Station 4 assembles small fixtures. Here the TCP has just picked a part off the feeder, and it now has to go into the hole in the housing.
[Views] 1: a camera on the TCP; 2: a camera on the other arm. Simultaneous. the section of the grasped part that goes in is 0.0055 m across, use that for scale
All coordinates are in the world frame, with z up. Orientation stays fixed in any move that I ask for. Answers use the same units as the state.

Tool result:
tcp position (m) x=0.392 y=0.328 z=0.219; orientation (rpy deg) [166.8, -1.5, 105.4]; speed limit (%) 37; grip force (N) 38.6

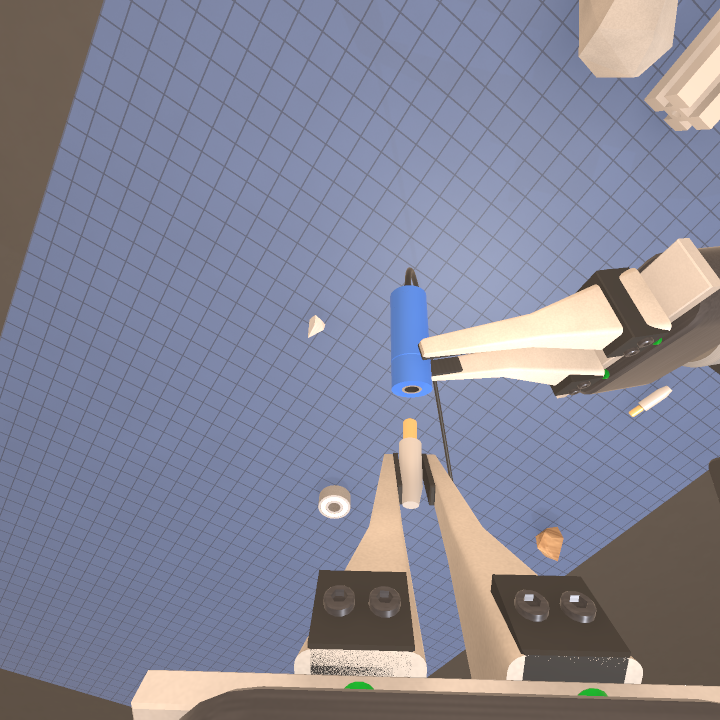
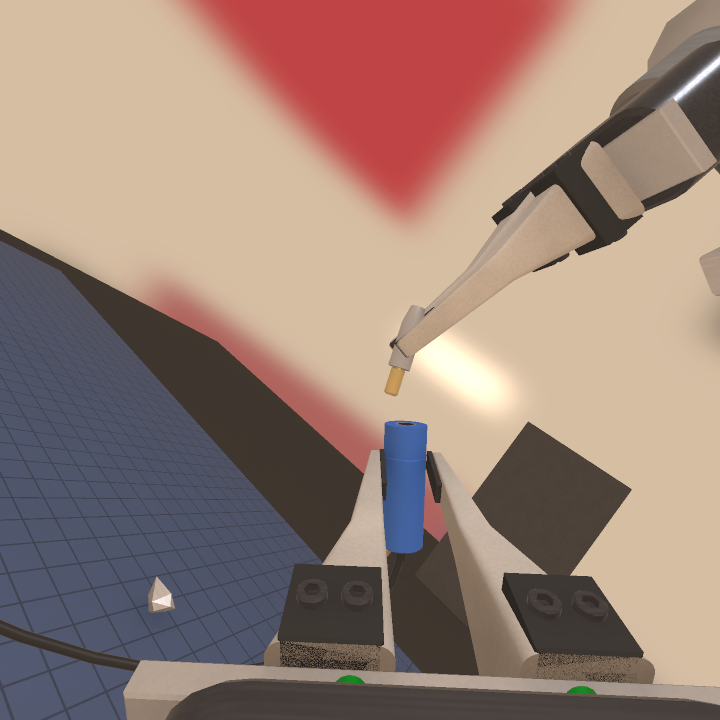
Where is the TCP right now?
x=0.392 y=0.328 z=0.219
